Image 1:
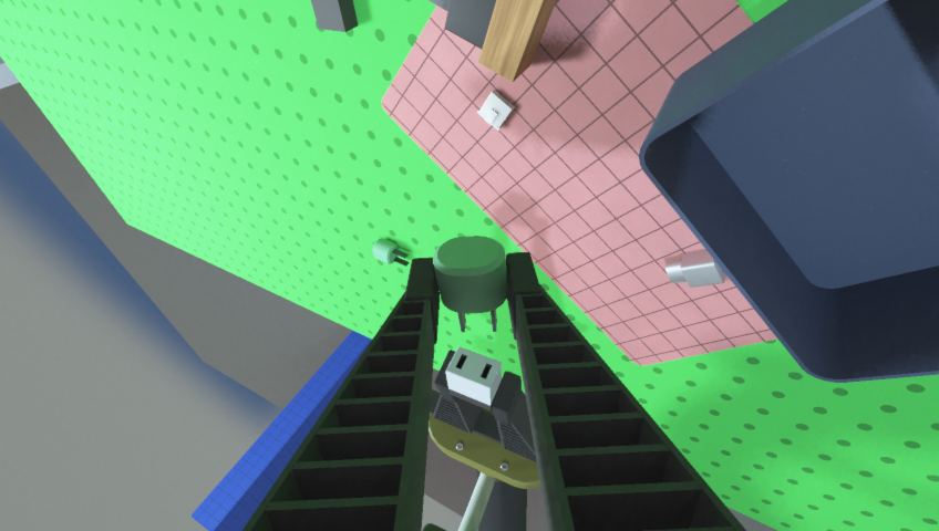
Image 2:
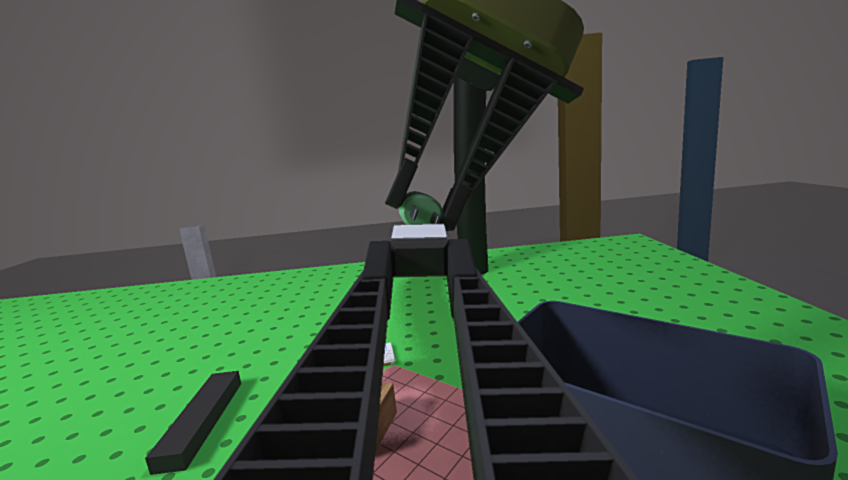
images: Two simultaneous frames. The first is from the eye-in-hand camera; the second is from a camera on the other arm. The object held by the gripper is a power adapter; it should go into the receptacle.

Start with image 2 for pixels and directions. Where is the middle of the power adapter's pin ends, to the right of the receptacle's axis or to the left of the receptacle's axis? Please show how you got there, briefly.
Tip at (426, 218), receptacle at (419, 239)
Gap along the axis ≈ 36.8 mm
Pushed straight in, it lands at (428, 239)
Its miss has a component of 8.7 px right
Scale that way ≈ 2.18 px/mm
Offset = 8.7 / 2.18 = 4.0 mm
Answer: right
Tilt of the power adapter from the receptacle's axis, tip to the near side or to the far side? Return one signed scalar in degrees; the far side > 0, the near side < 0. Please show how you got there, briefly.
Tip at (426, 218)
30 mm back along its center line: (419, 210)
If it were straight, that would be at (425, 205)
The difference has a component of 4.5 px to the far side
At about 1.57 px/mm, that's 4.5 / 1.57 = 2.9 mm
Its rear end leans asin(2.9 / 30) = 6° that way, so its tip points to the near side
Answer: -6
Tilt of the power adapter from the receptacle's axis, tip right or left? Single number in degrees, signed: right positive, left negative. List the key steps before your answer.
Tip at (426, 218)
30 mm back along its center line: (419, 210)
If it were straight, that would be at (425, 205)
The difference has a component of 5.8 px left
At about 1.62 px/mm, that's 5.8 / 1.62 = 3.6 mm
Its rear end leans asin(3.6 / 30) = 7° that way, so its tip points right
Answer: 7
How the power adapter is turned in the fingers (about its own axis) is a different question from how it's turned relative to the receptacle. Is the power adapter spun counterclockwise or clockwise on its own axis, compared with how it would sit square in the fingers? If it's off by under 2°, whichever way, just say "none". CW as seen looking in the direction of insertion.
clockwise
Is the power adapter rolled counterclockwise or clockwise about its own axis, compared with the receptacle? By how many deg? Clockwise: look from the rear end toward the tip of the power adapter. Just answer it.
counterclockwise, 20°
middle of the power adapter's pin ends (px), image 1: (479, 326)
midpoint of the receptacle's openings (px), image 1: (473, 366)
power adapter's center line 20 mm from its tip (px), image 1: (474, 292)
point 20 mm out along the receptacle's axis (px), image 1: (472, 344)
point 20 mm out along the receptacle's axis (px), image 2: (419, 227)
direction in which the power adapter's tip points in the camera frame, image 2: [0.13, 0.20, -0.97]
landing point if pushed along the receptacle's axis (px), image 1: (481, 369)
